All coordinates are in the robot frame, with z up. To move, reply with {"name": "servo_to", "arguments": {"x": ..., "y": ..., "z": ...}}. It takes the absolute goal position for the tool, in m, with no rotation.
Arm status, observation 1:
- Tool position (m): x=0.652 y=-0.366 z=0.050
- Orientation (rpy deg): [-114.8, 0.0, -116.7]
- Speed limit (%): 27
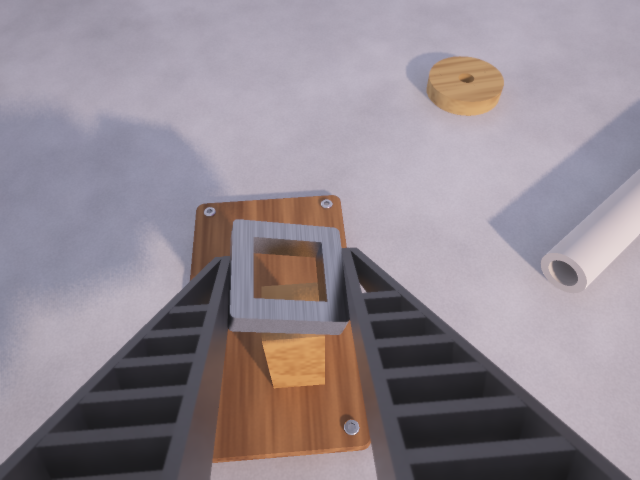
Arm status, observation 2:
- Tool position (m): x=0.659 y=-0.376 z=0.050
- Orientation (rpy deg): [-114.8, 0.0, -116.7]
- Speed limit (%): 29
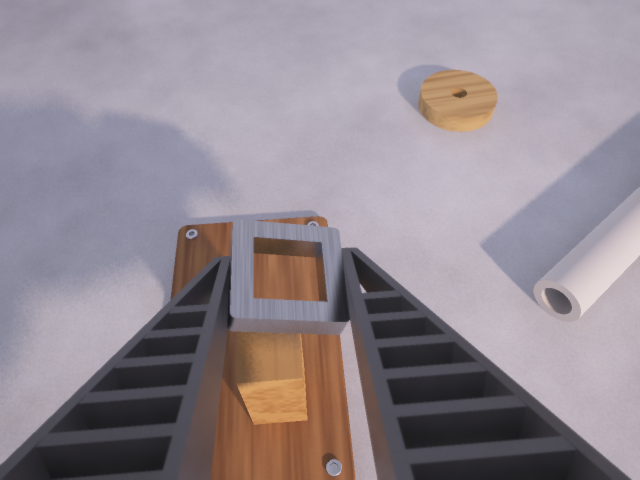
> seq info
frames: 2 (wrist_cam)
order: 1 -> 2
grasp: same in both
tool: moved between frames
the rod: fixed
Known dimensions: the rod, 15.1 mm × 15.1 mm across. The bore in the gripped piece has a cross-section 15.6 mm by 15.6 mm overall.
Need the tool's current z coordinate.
0.050 m
